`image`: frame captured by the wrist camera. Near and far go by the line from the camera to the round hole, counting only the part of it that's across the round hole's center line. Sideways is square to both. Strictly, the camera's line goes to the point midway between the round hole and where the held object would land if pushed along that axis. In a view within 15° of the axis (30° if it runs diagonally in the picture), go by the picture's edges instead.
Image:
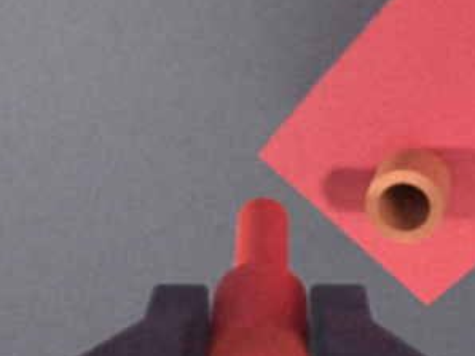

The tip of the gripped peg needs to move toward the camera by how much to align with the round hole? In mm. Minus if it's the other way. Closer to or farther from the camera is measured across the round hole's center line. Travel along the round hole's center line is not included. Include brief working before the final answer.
Tip at (263,220), round hole at (403,207)
Gap along the axis ≈ 3.1 mm
Pushed straight in, it lands at (268,212)
Its miss has a component of 67.2 px away from the camera
Scale that way ≈ 5.59 px/mm
Offset = 67.2 / 5.59 = 12.0 mm
So: 12.0
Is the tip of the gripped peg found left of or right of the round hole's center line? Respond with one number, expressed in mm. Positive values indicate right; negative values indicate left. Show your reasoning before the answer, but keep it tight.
Tip at (263,220), round hole at (403,207)
Gap along the axis ≈ 3.1 mm
Pushed straight in, it lands at (268,212)
Its miss has a component of 117.5 px left
Scale that way ≈ 6.25 px/mm
Offset = 117.5 / 6.25 = 18.8 mm
So: -18.8
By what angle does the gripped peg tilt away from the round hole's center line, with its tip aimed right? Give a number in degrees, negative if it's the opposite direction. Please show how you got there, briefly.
Tip at (263,220)
30 mm back along its center line: (259,322)
If it were straight, that would be at (200,315)
The difference has a component of 56.3 px right
At about 7.49 px/mm, that's 56.3 / 7.49 = 7.5 mm
Its back end leans asin(7.5 / 30) = 14° that way, so its tip points left
So: -14
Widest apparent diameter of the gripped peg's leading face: 50 px
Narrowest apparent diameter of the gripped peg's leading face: 44 px
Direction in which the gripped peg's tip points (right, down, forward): [0.00, -0.55, 0.83]
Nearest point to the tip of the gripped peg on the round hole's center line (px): (400,215)
